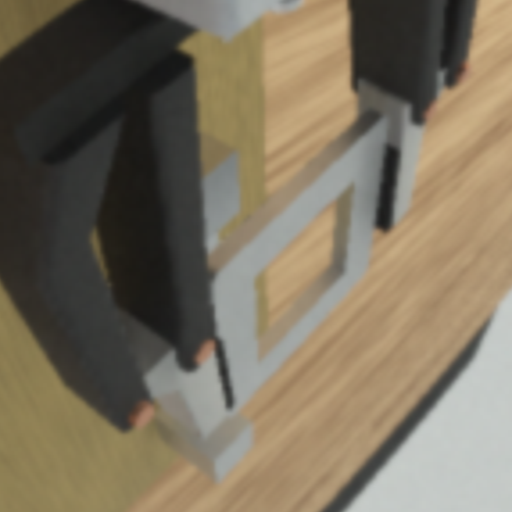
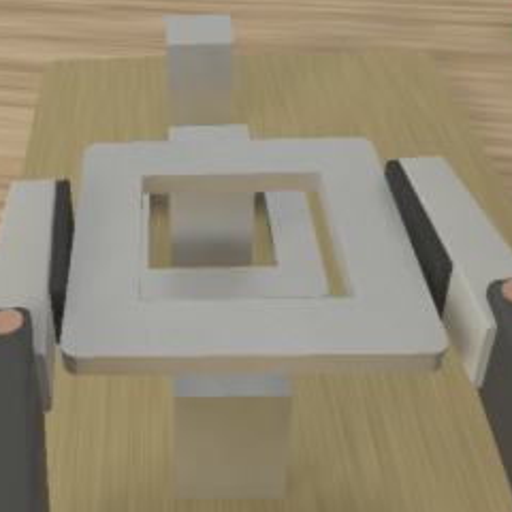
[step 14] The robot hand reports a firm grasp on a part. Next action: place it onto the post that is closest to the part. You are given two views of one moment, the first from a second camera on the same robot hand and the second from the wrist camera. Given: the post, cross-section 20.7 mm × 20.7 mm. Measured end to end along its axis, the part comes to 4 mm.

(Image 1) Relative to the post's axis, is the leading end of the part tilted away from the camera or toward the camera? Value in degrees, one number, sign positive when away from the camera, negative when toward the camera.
0.1

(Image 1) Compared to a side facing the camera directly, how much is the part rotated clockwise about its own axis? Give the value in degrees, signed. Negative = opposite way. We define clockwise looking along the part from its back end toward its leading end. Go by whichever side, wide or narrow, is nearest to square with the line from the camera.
31.2

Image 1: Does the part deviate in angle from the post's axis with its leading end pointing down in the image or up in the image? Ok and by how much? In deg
Up, 0.2°

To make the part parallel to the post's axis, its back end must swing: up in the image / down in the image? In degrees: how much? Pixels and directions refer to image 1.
Up, 0.2°

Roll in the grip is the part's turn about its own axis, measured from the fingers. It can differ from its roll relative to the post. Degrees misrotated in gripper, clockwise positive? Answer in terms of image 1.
+3.3°

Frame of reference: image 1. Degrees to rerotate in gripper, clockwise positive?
-3.3°

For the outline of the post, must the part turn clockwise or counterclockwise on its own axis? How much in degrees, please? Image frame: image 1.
0.0°
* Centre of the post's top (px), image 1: (209, 207)
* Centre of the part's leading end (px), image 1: (289, 264)
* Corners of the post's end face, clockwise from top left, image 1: (173, 204), (237, 150), (240, 210), (182, 263)
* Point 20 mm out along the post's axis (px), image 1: (278, 251)
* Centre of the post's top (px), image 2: (228, 351)
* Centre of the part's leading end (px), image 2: (237, 249)
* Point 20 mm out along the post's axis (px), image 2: (230, 269)
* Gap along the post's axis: 23.9 mm
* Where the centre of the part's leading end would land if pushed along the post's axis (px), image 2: (234, 348)
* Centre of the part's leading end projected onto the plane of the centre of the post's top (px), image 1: (206, 212)
